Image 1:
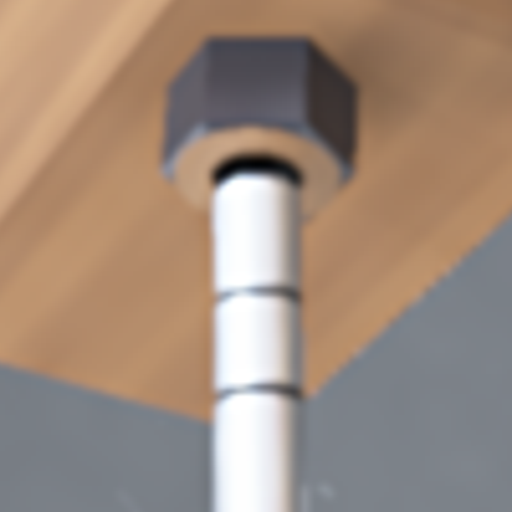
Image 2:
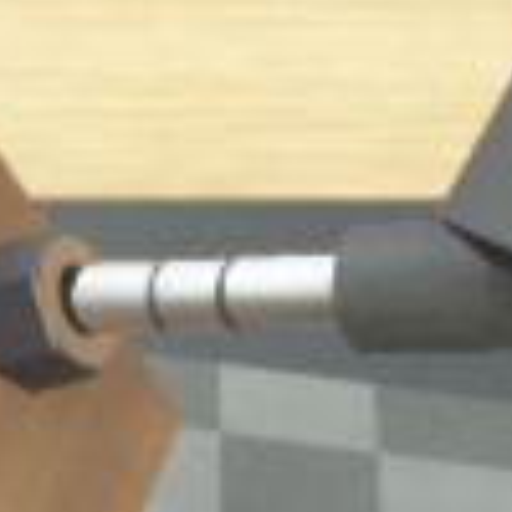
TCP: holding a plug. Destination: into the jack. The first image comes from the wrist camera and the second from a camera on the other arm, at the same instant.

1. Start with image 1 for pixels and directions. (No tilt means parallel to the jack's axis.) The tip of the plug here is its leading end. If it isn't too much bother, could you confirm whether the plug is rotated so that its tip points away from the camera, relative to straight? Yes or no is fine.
No
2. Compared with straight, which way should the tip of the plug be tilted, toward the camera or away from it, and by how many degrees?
Away from the camera, 11°
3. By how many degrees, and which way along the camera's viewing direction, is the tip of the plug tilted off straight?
11° toward the camera
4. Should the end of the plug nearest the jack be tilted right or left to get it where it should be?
right
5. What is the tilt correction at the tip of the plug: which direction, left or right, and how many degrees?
Right, 4°
